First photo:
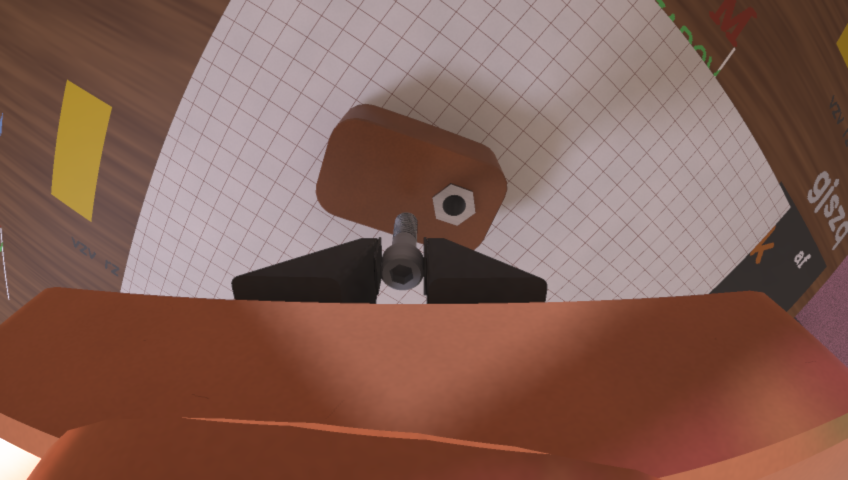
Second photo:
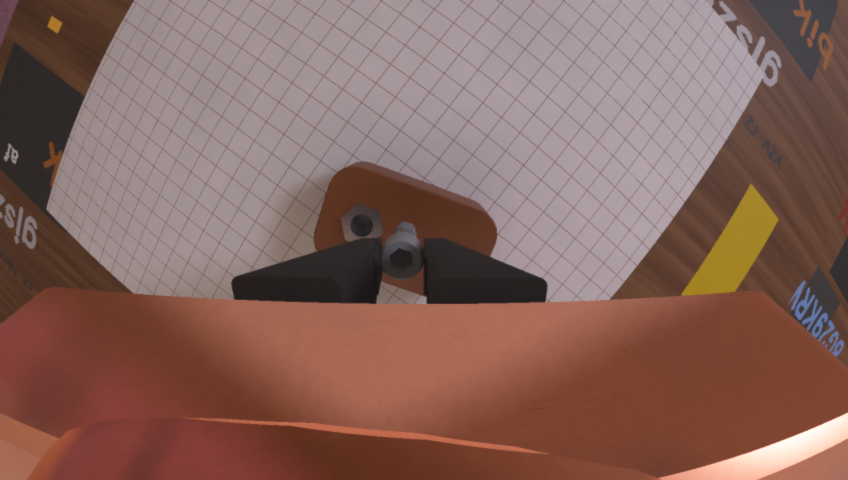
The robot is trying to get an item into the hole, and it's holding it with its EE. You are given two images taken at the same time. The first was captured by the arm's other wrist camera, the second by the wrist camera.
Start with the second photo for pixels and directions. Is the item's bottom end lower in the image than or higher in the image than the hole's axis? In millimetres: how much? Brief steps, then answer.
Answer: Tip at [405, 232], hole at [361, 225]
Gap along the axis ≈ 12.6 mm
Pushed straight in, it lands at [406, 224]
Its miss has a component of 0.8 px up in the image
Scale that way ≈ 2.58 px/mm
Offset = 0.8 / 2.58 = 0.3 mm
Answer: higher, 0.3 mm

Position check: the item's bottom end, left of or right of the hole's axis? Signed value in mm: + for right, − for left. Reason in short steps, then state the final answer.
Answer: Tip at [405, 232], hole at [361, 225]
Gap along the axis ≈ 12.6 mm
Pushed straight in, it lands at [406, 224]
Its miss has a component of 45.3 px right
Scale that way ≈ 2.63 px/mm
Offset = 45.3 / 2.63 = 17.2 mm
Answer: 17.2
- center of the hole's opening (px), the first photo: [454, 205]
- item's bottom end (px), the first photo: [406, 221]
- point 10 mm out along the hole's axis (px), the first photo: [455, 217]
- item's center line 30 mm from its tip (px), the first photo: [401, 271]
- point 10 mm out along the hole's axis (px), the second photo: [357, 232]
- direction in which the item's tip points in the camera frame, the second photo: [-0.01, -0.26, 0.97]
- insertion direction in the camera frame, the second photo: [-0.01, -0.26, 0.97]
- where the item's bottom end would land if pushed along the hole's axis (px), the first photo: [407, 206]
